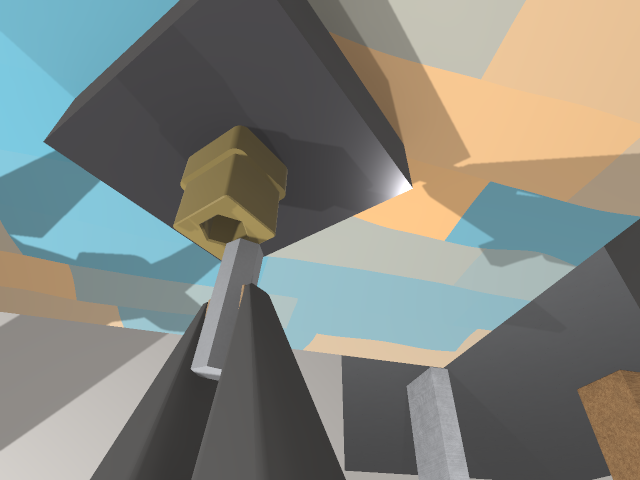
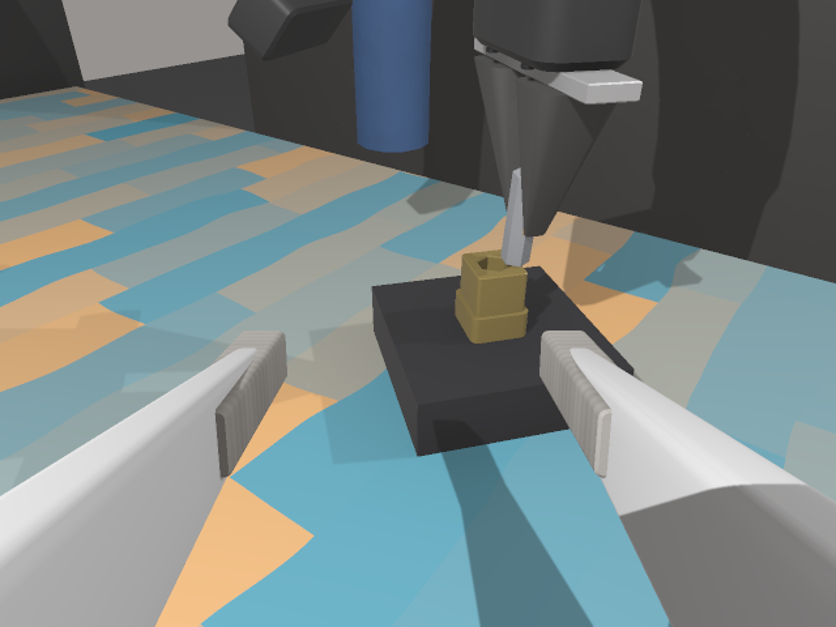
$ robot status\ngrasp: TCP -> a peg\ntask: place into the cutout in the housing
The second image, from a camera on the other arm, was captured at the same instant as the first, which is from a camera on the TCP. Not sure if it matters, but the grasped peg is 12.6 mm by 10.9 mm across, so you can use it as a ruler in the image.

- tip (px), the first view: x=245, y=249
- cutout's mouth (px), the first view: x=224, y=231
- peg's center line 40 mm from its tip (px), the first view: x=214, y=371
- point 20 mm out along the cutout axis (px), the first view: x=213, y=285
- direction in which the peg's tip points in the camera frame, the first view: [0.09, -0.80, 0.59]
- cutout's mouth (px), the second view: x=494, y=263
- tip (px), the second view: x=514, y=259
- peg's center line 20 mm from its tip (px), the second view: x=521, y=218
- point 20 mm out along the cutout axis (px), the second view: x=497, y=220
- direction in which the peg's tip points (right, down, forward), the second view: [-0.03, 0.79, 0.61]
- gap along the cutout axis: 1 mm
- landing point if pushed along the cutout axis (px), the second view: x=514, y=260
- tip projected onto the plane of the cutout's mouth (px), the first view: x=245, y=247
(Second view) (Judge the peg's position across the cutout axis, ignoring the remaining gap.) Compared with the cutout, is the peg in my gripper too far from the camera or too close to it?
It's too far from the camera.
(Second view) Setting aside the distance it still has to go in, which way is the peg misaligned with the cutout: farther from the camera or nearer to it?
Farther
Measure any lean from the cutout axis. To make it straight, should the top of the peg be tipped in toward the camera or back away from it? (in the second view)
It should be tipped 6 degrees back away from the camera.
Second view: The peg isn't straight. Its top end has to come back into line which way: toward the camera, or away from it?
away
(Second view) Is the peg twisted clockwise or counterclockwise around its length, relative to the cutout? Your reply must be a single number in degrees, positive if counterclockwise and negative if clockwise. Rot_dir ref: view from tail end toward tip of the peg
0
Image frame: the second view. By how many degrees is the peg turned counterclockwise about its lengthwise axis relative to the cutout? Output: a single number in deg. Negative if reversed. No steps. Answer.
0
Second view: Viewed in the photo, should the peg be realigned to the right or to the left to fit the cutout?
Left
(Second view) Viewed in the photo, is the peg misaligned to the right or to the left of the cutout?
Right
